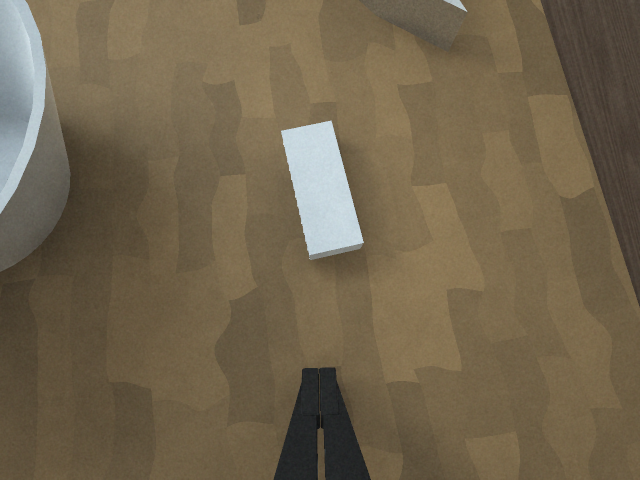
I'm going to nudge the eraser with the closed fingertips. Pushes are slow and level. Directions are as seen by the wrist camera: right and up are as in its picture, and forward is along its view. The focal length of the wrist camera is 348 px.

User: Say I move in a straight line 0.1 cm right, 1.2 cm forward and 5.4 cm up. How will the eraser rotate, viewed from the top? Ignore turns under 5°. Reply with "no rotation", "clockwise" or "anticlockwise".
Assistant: no rotation
